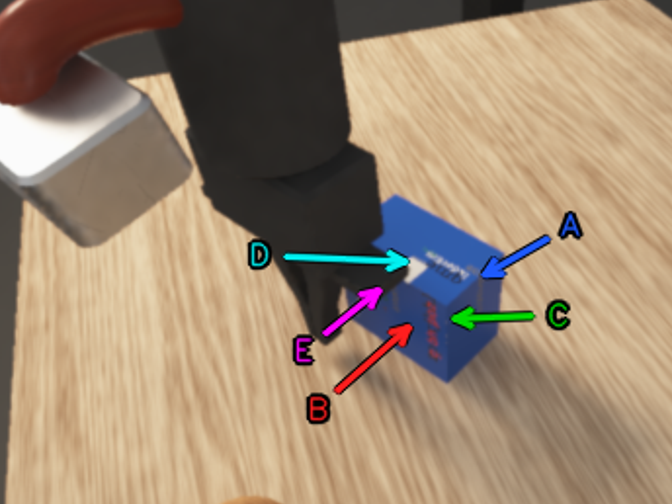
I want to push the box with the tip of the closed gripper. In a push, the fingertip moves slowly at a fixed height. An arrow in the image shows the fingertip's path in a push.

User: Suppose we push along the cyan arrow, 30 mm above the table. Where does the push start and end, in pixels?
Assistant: From (286, 256) to (404, 261)

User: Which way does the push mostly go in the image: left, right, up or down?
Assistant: right

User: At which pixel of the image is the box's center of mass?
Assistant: (421, 288)

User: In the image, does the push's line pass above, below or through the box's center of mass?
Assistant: Above it

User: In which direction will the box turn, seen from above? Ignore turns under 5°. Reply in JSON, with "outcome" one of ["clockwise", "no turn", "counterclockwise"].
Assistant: {"outcome": "clockwise"}
